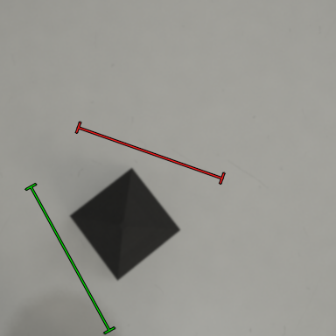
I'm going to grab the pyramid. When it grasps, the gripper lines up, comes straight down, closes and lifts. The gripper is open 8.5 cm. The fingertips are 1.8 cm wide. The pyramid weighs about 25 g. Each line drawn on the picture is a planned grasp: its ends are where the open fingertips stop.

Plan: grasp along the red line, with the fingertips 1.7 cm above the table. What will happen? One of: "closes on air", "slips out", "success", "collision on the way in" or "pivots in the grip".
closes on air
